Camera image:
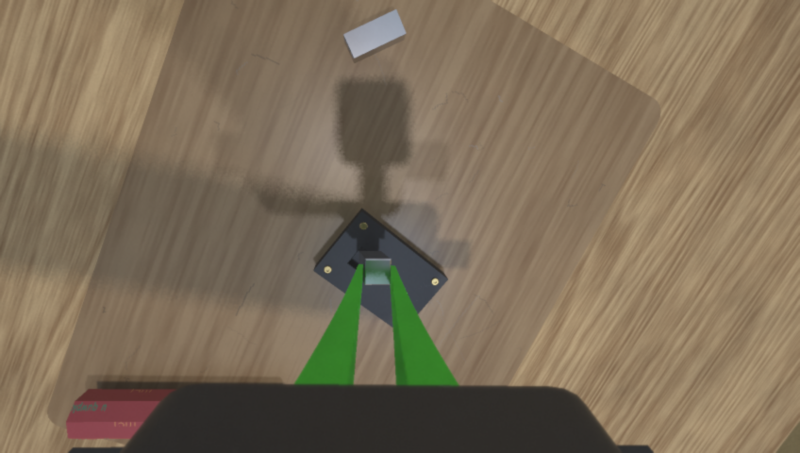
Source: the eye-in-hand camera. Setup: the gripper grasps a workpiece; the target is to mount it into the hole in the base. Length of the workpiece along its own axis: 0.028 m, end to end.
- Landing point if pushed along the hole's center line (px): (369, 256)
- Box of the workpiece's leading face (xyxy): [358, 250, 380, 272]
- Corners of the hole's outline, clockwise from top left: (361, 247), (378, 259), (364, 275), (347, 263)
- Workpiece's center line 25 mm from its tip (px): (377, 270)

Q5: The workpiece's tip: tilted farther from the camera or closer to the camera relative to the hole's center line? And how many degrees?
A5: Farther, 9°

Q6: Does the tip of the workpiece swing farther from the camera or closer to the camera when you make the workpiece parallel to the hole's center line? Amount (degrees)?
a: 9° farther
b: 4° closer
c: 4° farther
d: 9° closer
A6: d
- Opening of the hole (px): (363, 261)

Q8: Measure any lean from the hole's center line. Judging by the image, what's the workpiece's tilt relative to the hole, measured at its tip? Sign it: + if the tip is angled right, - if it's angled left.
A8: -6°

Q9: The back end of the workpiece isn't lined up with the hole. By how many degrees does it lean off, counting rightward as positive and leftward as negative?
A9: +6°

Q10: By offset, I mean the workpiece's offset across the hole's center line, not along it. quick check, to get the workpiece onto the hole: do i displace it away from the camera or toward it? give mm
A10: away from the camera, 2.6 mm
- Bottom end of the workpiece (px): (369, 261)
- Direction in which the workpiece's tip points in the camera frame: [-0.21, -0.06, 0.98]
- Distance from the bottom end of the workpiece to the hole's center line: 4.4 mm
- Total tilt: 11°
